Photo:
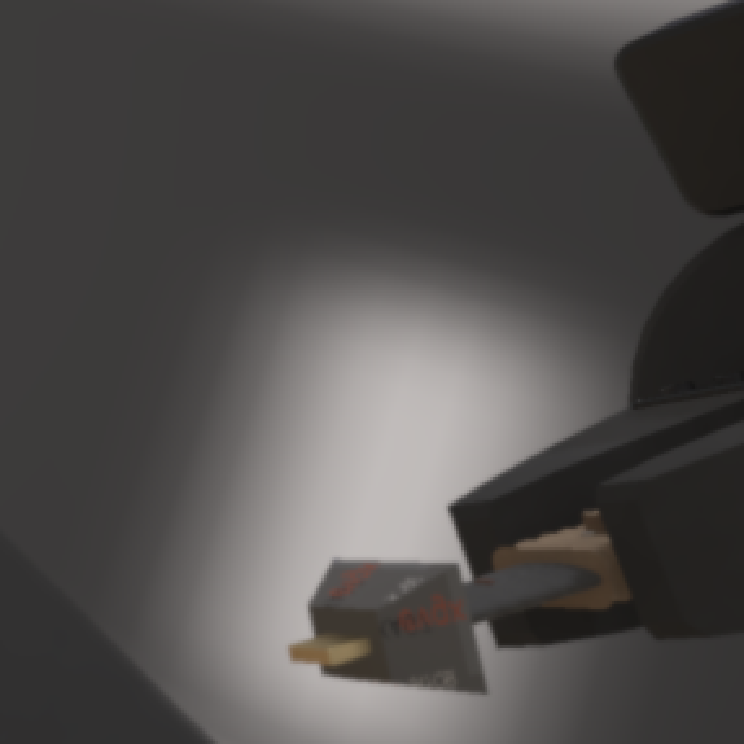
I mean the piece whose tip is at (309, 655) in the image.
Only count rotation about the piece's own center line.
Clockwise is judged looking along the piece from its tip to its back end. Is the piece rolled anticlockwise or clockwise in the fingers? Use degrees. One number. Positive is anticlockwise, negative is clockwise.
-7

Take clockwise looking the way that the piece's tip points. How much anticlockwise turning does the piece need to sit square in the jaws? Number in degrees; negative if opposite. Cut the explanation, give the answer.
-7

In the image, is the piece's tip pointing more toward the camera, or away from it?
Toward
